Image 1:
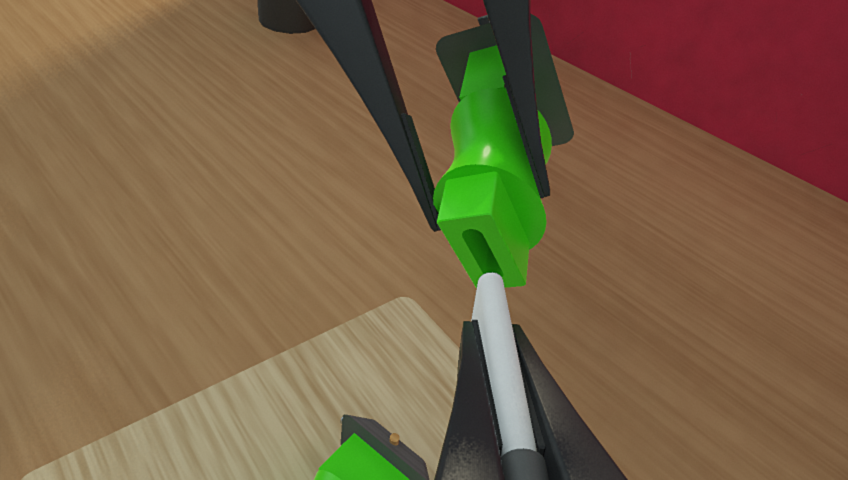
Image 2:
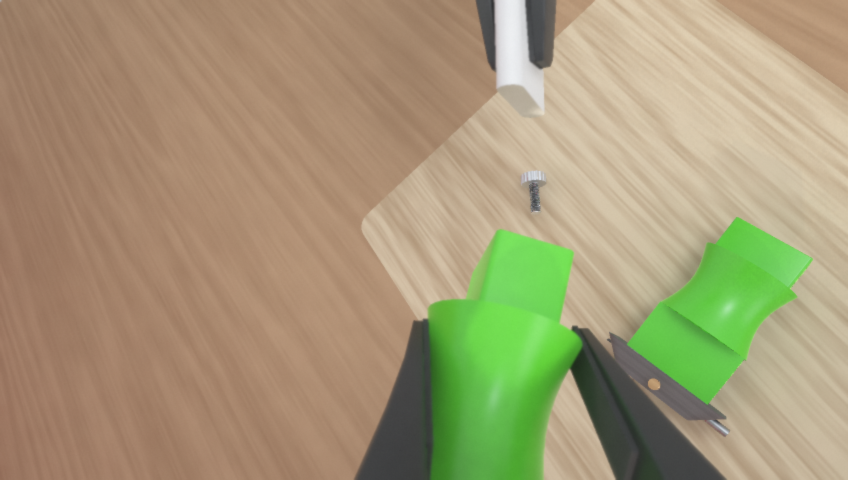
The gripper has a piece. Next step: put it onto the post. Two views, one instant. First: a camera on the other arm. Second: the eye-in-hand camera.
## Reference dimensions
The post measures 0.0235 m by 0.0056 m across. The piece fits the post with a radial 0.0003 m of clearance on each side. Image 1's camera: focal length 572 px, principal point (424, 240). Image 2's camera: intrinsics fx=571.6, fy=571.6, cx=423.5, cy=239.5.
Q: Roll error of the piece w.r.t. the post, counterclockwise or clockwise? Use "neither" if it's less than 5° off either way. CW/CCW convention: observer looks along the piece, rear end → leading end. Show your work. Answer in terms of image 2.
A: Across its leading end, its midline runs from (483, 253) to (551, 273)
Matched to the post, that would run from (484, 258) to (552, 267)
So it's rolled about 27° clockwise
Final answer: clockwise
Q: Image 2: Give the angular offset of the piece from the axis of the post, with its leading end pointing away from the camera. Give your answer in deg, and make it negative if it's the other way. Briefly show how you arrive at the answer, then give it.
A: If it were straight, the piece would be seen about 87° from end-on
It's seen about 71° from end-on
Its rear end leans 87 - 71 = 16° toward the camera, so its leading end points away from the camera
Final answer: 16
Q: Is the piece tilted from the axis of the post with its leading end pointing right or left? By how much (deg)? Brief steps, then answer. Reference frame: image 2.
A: Leading end at (517, 263)
30 mm back along its center line: (486, 394)
If it were straight, that would be at (521, 398)
The difference has a component of 33.6 px left
At about 4.67 px/mm, that's 33.6 / 4.67 = 7.2 mm
Its rear end leans asin(7.2 / 30) = 14° that way, so its leading end points right
Final answer: right, 14°
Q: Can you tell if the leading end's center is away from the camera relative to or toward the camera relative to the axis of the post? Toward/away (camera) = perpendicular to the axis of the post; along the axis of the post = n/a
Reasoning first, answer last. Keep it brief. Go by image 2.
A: Image 2: leading end at (517, 263), post at (522, 102)
Image 1: leading end at (483, 255), post at (484, 313)
Let g be the gap along the axis, d the offset away from image 2's camera, and s the offset to the right in image 2
s ≈ -1.9 mm
In image 2 it looks 35.5 mm out along the axis: 0.95 g + 0.32 d = 35.5
In image 1 it looks 16.6 mm out along the axis: 0.65 g - 0.76 d - 0.01 s = 16.6
Solving: g = 34.7 mm, d = 7.9 mm
Final answer: away
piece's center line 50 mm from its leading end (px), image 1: (500, 139)
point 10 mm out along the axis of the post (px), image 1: (480, 287)
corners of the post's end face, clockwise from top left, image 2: (493, 87), (520, 82), (546, 115), (523, 118)
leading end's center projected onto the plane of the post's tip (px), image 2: (513, 114)
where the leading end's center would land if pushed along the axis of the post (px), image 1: (496, 338)
